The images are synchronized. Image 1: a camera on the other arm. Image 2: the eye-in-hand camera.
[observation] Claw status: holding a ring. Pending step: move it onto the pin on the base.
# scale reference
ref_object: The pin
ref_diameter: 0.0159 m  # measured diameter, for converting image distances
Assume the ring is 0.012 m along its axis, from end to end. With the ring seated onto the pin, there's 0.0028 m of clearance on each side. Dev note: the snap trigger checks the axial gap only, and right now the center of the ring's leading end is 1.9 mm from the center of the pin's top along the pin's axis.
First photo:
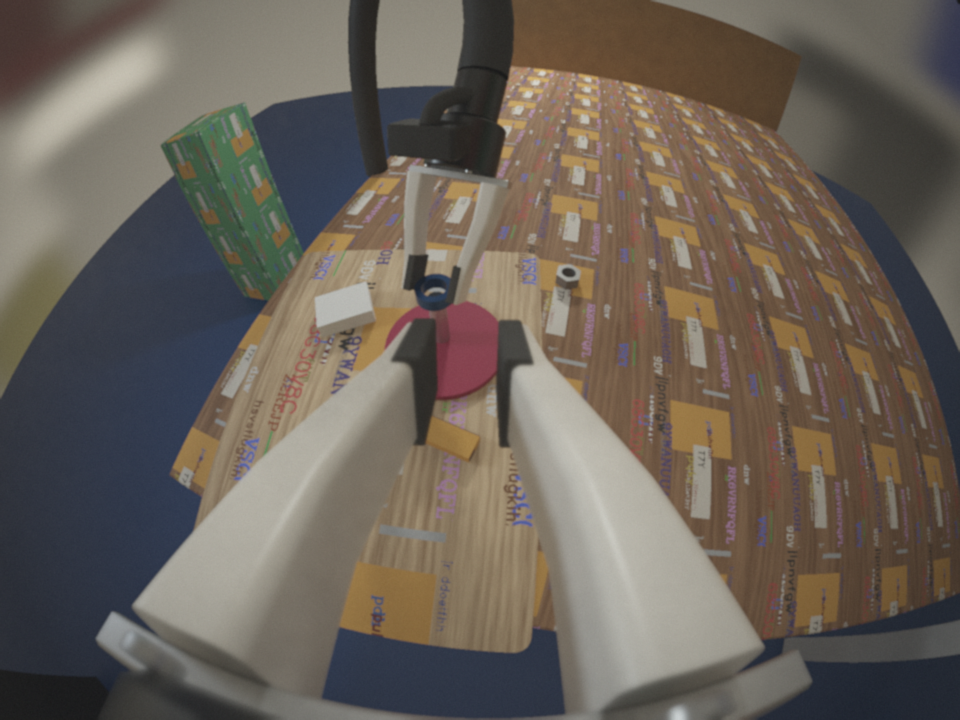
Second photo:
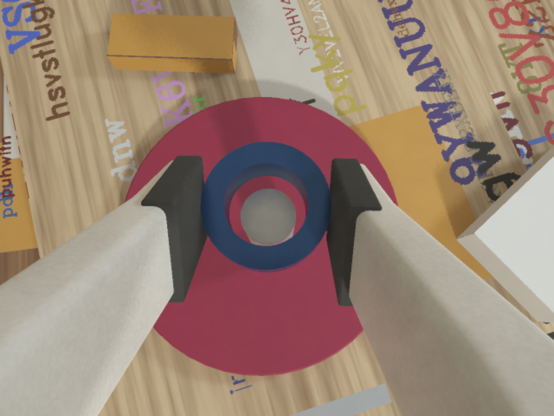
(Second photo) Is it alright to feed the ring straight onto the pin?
Yes. It's lined up and straight, so guide it straight on.
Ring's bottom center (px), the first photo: (435,296)
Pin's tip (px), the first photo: (435,297)
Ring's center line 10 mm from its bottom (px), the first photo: (434,288)
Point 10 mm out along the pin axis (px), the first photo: (434,289)
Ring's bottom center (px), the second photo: (267,212)
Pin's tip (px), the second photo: (268,215)
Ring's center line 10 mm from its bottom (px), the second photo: (266,205)
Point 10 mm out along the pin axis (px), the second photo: (267,208)
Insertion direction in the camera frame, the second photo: [0.01, 0.21, 0.98]
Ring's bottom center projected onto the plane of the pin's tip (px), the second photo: (267,213)
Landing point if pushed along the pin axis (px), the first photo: (435,298)
